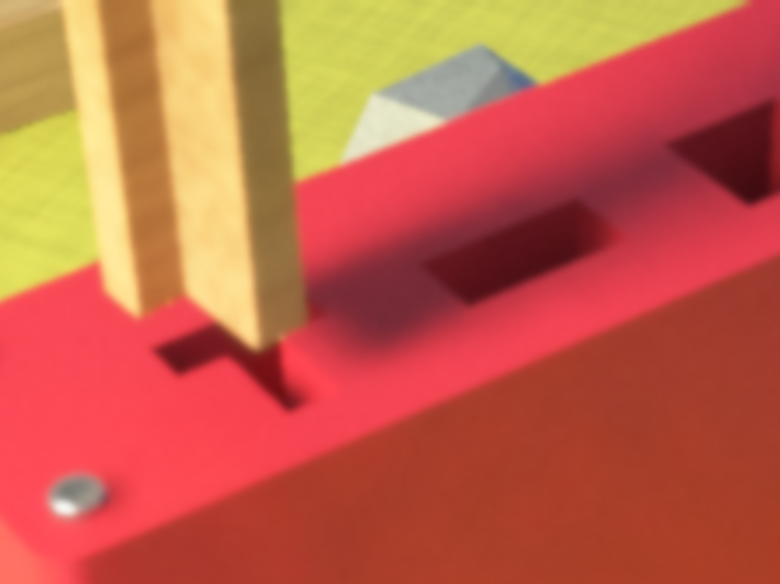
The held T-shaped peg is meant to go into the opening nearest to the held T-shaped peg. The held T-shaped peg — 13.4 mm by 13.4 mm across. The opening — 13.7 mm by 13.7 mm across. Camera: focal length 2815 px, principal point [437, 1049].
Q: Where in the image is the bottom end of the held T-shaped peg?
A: [229, 301]
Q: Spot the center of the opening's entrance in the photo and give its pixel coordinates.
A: [268, 359]
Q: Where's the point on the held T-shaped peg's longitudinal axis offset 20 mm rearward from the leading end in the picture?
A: [204, 67]
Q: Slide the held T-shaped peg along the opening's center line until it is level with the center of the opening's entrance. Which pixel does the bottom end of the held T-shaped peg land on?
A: [237, 365]
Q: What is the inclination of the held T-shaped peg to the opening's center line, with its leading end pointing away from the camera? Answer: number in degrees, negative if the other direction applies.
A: 3
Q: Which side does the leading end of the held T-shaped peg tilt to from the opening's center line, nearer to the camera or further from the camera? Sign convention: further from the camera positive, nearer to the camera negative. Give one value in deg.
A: 3
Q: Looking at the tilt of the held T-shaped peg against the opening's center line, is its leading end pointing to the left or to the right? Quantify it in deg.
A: 0°
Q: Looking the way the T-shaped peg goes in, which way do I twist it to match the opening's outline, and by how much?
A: Clockwise, 6°
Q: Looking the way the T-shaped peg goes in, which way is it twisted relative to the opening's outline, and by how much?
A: Counterclockwise, 6°
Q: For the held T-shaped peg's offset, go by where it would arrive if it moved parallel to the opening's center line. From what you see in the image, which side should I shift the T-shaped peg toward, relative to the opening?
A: The right
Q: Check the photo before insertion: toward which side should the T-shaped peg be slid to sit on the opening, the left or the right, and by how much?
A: The right, 2.5 mm
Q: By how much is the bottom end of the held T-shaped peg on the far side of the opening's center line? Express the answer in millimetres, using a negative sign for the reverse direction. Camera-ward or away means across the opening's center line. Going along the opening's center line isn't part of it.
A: -0.5
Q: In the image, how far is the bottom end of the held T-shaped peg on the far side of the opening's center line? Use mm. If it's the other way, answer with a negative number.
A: -0.5
